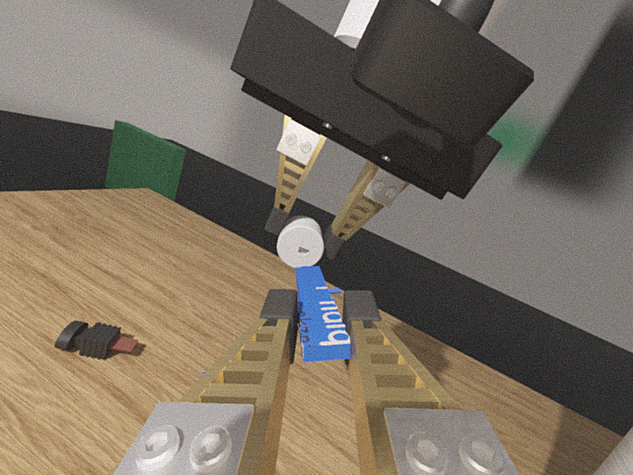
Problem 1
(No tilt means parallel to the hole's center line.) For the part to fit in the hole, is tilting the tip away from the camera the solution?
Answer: No
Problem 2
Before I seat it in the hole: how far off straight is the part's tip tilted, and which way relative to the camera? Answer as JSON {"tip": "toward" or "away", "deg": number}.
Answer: {"tip": "away", "deg": 7.7}
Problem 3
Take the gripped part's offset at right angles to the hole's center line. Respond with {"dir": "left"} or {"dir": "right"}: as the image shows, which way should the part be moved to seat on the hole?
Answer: {"dir": "left"}
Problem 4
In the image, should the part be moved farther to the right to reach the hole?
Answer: No
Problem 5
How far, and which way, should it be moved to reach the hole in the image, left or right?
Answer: 1.6 mm left
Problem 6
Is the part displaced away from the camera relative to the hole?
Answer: No
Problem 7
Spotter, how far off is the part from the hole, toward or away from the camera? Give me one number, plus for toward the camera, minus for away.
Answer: +3.3 mm
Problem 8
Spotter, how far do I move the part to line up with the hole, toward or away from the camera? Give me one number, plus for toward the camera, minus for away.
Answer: -3.3 mm
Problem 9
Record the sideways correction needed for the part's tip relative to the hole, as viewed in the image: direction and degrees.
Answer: Right, 4.0°
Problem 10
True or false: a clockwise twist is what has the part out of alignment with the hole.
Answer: False
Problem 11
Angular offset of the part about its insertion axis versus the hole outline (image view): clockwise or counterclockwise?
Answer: counterclockwise
